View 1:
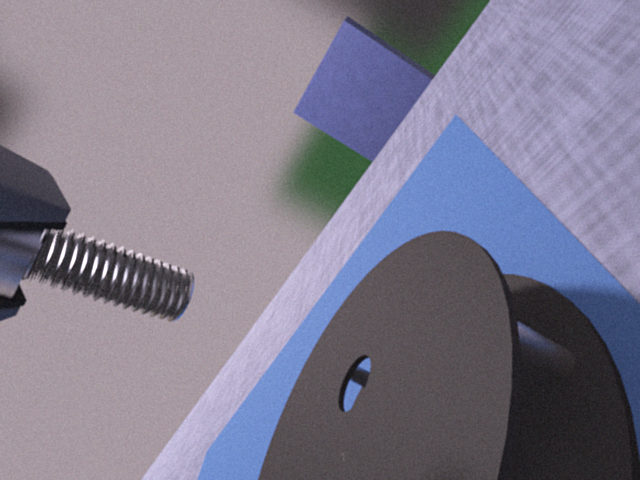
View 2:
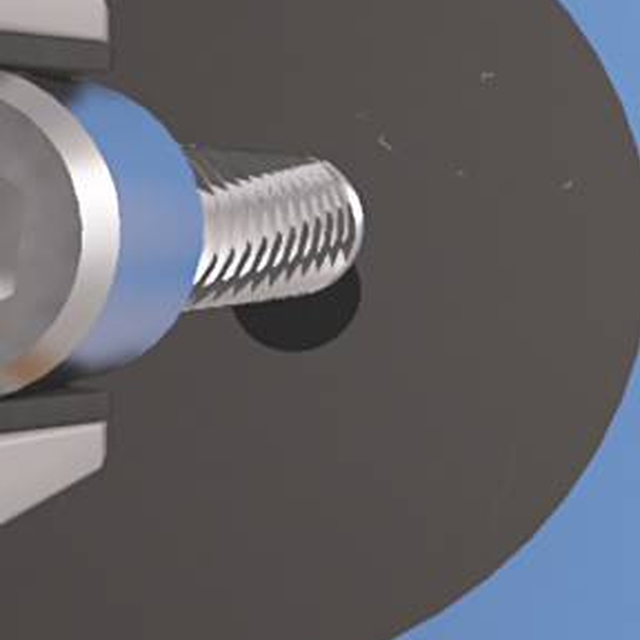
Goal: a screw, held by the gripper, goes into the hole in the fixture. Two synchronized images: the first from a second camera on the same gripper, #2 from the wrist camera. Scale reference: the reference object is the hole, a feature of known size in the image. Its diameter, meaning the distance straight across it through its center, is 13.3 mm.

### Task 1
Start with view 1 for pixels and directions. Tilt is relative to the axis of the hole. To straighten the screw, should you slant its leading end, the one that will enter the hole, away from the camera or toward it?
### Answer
toward

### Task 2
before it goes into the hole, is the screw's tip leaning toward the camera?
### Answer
no

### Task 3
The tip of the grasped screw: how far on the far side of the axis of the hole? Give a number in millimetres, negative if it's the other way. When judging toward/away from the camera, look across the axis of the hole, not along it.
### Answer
5.6

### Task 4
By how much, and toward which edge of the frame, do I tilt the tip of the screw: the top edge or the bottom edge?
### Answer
9° toward the bottom edge

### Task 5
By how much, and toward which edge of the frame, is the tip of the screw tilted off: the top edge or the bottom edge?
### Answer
9° toward the top edge
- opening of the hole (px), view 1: x=353, y=382
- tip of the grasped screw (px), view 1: x=182, y=296
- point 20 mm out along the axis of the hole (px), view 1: x=275, y=343
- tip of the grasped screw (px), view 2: x=296, y=225
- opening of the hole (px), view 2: x=295, y=291
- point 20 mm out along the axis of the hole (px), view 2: x=272, y=282
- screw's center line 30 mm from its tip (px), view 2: x=44, y=230
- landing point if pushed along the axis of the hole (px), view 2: x=338, y=259
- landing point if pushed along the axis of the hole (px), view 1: x=345, y=379
